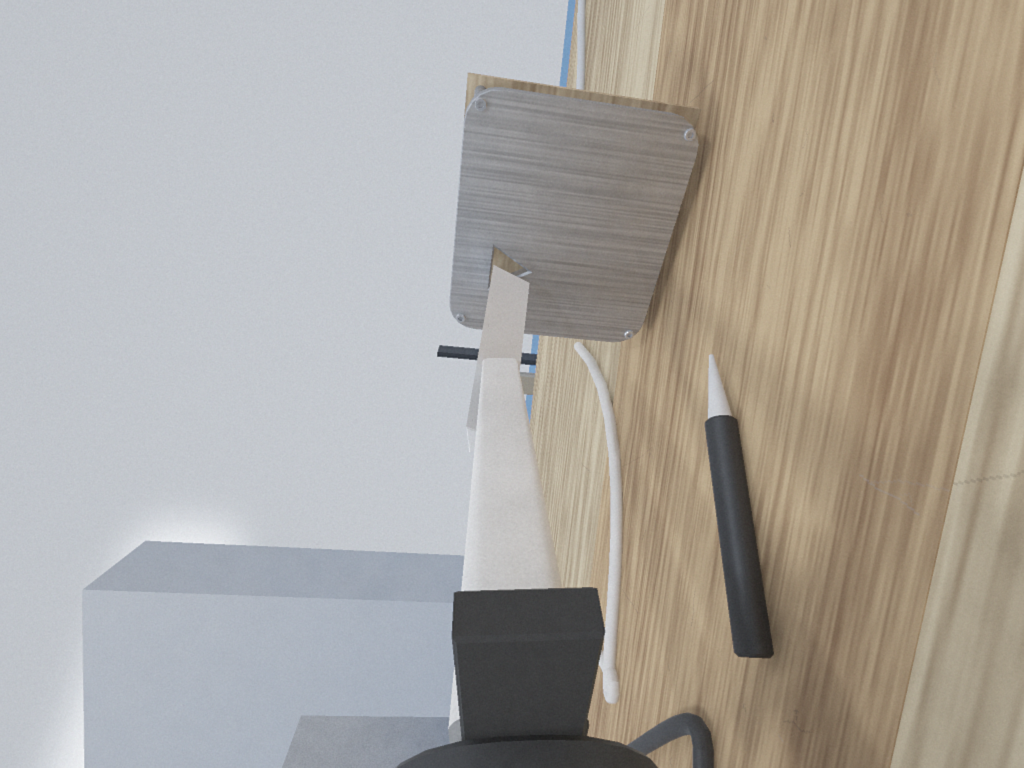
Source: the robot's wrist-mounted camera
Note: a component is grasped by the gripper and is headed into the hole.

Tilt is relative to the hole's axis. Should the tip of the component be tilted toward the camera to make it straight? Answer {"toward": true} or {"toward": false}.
{"toward": false}
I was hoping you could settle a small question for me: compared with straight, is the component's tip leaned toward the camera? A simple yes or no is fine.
Yes
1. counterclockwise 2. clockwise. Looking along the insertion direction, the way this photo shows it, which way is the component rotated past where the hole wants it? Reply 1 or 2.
1
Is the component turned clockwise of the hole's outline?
No.
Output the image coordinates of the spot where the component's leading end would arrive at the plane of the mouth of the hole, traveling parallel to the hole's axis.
(505, 274)
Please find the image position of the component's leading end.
(505, 280)
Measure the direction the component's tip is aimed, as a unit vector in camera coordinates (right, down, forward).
[0.10, -0.81, 0.58]
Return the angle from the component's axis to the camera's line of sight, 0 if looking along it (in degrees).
44 degrees
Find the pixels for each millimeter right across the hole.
2.4
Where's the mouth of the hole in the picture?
(504, 269)
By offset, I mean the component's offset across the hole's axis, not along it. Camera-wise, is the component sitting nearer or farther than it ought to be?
farther
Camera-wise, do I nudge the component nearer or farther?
nearer
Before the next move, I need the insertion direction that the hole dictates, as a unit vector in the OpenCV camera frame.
[-0.05, -0.58, 0.81]
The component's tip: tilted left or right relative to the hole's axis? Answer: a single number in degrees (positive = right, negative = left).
9
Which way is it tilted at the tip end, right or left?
right
